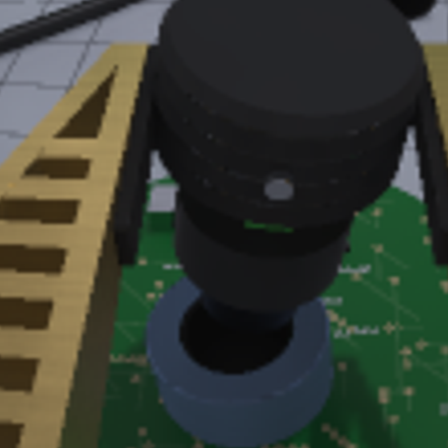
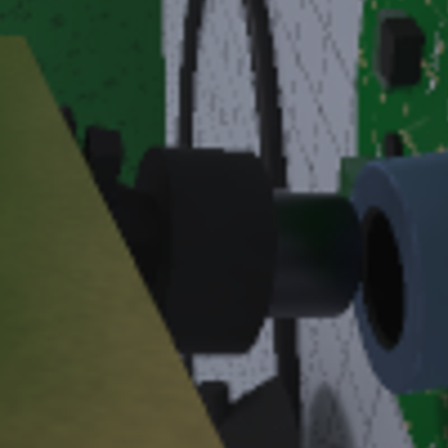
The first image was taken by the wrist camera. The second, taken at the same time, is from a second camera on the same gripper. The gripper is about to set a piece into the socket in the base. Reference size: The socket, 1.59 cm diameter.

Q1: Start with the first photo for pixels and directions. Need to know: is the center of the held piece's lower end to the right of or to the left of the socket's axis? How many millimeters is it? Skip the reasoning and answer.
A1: 3 mm right
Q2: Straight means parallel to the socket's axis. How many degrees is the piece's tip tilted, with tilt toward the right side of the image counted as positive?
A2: -12°
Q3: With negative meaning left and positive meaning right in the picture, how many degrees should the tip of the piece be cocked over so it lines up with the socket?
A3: 12°
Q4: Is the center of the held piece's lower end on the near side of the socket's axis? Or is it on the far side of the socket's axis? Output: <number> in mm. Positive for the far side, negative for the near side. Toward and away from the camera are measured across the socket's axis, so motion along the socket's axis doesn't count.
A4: 2
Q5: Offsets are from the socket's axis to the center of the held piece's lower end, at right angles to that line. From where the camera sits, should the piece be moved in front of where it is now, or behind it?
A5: in front
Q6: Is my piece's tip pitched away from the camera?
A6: Yes.
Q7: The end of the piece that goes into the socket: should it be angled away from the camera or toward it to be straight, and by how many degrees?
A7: Toward the camera, 3°
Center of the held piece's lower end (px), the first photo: [249, 296]
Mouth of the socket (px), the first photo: [236, 327]
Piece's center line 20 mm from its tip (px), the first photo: [265, 207]
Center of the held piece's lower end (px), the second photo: [338, 256]
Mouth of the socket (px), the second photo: [380, 278]
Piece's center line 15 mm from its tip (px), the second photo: [218, 252]
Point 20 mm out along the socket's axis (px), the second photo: [216, 300]
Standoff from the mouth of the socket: 5 mm
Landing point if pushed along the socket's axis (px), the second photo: [377, 250]
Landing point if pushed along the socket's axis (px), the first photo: [252, 315]
